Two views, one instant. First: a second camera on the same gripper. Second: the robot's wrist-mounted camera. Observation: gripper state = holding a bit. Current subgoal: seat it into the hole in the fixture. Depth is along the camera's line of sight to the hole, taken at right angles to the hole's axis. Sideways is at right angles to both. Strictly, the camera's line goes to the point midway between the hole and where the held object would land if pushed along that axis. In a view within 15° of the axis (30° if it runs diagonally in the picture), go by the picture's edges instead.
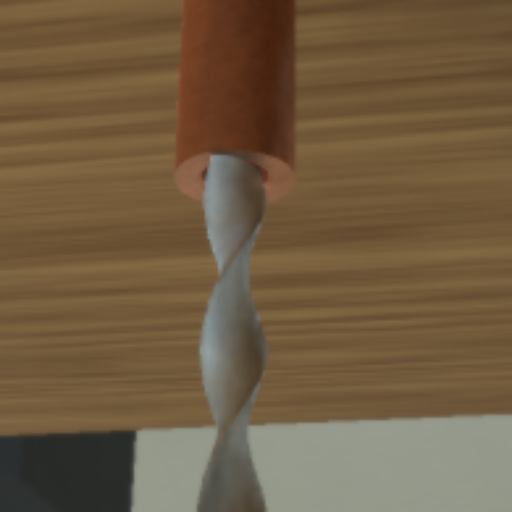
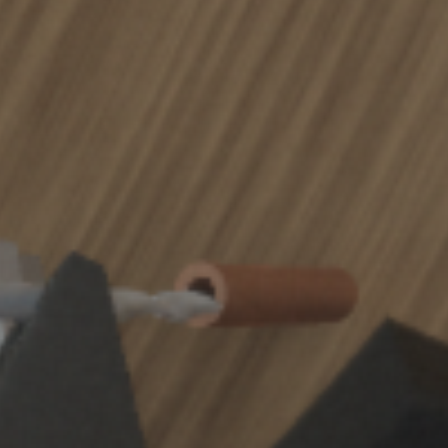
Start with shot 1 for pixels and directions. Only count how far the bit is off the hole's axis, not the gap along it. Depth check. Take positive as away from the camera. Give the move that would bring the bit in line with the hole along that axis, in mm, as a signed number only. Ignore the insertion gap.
+2.9

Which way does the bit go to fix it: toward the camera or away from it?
Away from the camera, 2.9 mm.

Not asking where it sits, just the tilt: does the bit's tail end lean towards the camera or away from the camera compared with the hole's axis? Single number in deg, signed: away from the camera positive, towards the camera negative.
0
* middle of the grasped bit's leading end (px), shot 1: (235, 165)
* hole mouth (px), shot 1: (235, 179)
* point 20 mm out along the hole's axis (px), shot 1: (230, 395)
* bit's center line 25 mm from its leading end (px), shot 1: (232, 447)
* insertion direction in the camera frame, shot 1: [0.01, -0.87, 0.50]
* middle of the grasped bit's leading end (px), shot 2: (208, 307)
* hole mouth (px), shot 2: (199, 294)
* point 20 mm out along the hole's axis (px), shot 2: (112, 291)
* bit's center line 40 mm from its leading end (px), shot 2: (15, 301)
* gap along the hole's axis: 0.02 cm
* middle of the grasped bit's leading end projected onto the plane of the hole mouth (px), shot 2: (208, 307)
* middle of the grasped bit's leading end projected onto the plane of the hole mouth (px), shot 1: (235, 164)
